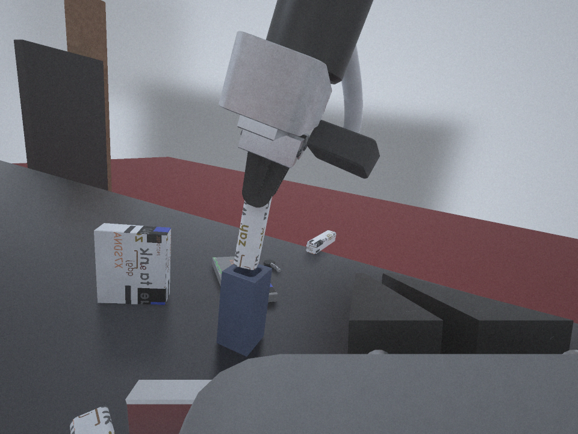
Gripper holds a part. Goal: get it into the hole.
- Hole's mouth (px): (247, 269)
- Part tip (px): (246, 263)
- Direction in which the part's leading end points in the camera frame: [-0.20, 0.93, 0.30]
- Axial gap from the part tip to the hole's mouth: 6.3 mm
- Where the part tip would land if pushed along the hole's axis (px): (245, 271)
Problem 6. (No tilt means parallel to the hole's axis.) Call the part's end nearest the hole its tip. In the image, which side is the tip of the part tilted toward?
Left
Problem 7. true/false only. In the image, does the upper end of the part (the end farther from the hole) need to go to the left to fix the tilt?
true
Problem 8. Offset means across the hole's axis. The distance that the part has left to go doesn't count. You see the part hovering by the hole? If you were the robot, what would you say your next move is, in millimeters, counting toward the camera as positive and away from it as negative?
-3.0 mm
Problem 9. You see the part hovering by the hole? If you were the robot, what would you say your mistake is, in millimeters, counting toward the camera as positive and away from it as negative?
+3.0 mm
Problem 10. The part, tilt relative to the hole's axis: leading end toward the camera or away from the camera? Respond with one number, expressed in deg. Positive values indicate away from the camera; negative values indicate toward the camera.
2
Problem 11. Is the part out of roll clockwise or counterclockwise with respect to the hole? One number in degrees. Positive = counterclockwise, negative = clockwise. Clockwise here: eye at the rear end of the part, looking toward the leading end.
18
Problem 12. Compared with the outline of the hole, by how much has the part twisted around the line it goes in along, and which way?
Anticlockwise, 18°.
